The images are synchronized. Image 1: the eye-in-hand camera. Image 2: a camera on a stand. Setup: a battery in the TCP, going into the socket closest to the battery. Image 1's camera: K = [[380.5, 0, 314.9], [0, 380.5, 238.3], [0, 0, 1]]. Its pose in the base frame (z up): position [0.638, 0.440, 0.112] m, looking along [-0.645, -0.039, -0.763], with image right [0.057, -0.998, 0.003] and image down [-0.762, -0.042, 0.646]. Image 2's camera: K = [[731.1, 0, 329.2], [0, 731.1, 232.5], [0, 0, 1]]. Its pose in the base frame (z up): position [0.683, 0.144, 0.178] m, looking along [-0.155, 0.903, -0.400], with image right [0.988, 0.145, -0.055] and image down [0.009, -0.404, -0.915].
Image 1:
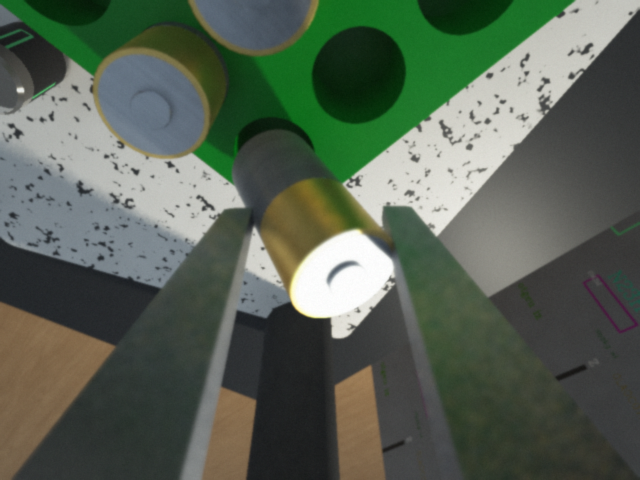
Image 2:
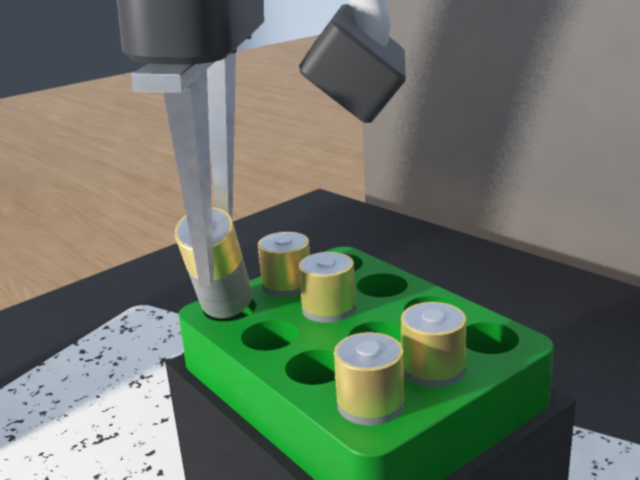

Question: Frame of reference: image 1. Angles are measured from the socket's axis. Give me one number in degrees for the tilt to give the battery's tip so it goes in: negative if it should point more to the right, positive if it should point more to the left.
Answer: -23°
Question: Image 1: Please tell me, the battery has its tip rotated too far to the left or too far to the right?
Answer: Too far to the left.
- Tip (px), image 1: (273, 168)
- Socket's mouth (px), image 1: (274, 156)
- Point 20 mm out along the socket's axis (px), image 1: (268, 190)
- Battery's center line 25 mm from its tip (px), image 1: (303, 214)
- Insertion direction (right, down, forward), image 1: [0.00, -0.65, 0.76]
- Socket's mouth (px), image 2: (229, 307)
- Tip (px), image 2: (226, 297)
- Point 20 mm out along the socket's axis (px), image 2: (225, 271)
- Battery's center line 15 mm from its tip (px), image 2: (220, 277)
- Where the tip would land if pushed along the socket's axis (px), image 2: (227, 307)
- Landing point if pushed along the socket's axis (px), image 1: (274, 159)
